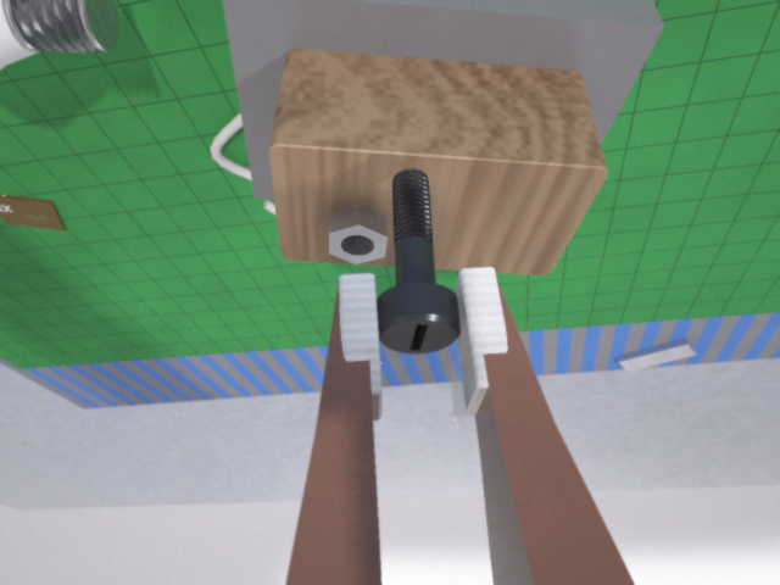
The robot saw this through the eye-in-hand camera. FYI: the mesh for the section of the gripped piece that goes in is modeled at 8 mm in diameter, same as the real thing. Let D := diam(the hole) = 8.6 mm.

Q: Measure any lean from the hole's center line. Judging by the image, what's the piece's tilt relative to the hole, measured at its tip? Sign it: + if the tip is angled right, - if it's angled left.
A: -2°
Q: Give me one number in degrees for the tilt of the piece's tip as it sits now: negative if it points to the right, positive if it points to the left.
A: +2°
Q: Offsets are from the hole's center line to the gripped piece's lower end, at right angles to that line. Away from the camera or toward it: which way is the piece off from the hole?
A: toward
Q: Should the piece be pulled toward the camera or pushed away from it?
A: pushed
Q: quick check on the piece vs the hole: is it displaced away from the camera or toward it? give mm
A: toward the camera, 26.0 mm
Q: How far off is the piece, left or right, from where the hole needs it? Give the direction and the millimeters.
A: 11.8 mm right
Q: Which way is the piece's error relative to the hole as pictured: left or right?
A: Right
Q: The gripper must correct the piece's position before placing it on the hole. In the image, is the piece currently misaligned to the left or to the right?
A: To the right
